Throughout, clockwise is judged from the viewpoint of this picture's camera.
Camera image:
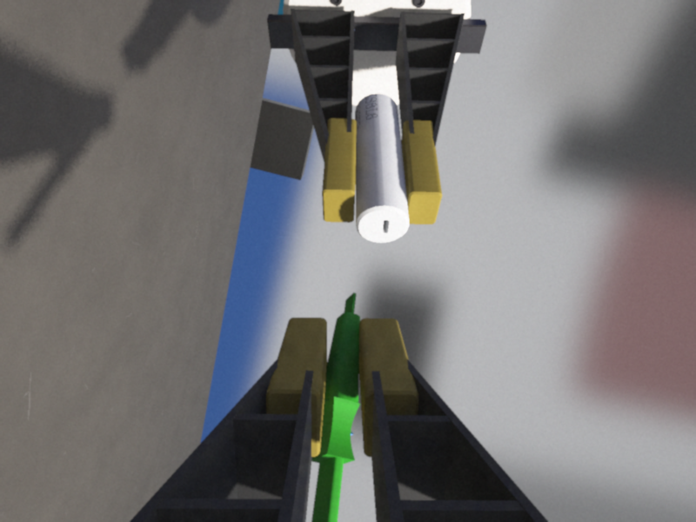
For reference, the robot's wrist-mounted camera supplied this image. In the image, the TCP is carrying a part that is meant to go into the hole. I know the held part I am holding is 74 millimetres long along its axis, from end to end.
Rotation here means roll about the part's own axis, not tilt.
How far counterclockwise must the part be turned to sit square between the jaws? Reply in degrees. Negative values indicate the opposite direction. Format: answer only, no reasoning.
+26

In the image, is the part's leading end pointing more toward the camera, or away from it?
away
